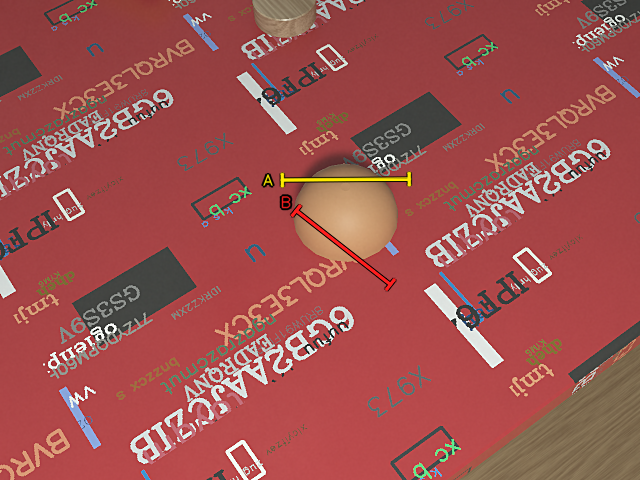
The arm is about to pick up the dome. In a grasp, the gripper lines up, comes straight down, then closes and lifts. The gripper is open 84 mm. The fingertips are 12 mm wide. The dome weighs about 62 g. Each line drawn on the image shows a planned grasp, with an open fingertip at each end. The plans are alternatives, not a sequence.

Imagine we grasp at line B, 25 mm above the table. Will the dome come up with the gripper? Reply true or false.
false

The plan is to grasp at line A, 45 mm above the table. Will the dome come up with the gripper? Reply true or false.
false
